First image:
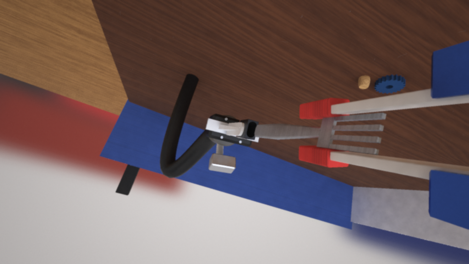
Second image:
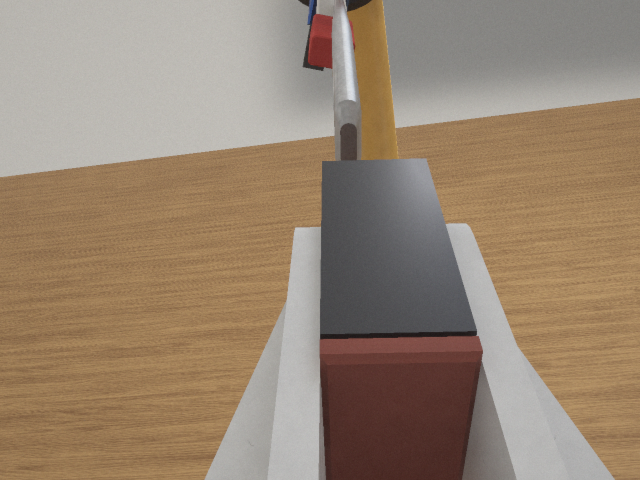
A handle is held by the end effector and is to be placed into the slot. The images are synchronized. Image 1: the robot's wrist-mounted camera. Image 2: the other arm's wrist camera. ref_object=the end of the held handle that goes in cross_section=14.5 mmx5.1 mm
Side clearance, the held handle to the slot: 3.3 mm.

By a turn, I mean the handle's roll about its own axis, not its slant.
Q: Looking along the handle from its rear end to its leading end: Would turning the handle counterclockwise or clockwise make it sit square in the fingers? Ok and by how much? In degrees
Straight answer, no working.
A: Counterclockwise, 13°
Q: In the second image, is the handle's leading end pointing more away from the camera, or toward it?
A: Toward
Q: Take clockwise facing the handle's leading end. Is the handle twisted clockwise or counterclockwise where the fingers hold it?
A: Counterclockwise
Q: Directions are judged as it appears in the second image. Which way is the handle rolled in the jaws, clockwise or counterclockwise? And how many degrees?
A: Counterclockwise, 13°
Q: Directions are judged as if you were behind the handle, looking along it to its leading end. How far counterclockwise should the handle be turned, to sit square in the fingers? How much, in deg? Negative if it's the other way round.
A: 13
